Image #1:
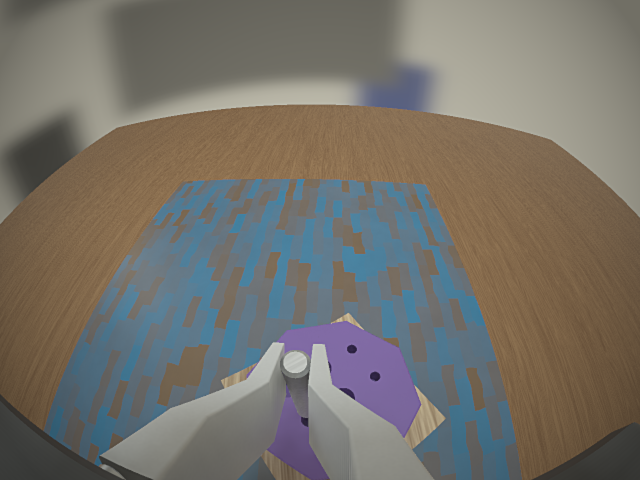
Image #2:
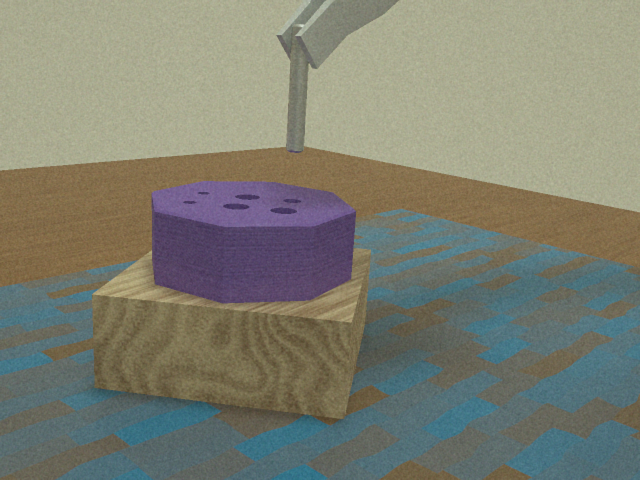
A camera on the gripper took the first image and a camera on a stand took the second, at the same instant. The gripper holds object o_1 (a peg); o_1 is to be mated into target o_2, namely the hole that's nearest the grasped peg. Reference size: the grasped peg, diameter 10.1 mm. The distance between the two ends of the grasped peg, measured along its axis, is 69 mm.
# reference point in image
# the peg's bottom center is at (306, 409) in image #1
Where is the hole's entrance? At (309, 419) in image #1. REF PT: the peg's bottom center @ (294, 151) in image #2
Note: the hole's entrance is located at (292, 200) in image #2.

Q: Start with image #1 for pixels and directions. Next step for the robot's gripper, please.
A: It's lined up and straight, so push it straight in.
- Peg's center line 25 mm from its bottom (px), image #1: (303, 397)
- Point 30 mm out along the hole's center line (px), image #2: (294, 148)
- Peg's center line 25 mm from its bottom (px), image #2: (297, 106)
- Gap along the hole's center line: 28.4 mm
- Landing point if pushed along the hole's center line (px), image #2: (292, 201)
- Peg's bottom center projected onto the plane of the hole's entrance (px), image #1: (308, 419)
